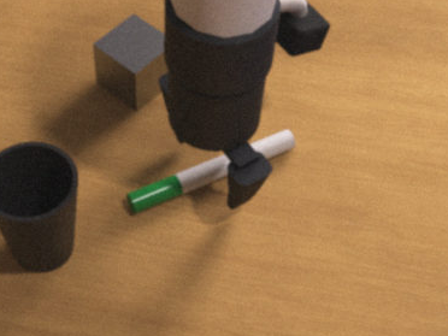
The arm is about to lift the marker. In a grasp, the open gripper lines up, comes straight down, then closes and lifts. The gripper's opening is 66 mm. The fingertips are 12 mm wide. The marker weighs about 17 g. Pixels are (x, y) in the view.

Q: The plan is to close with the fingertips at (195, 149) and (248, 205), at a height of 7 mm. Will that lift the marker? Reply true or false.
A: true
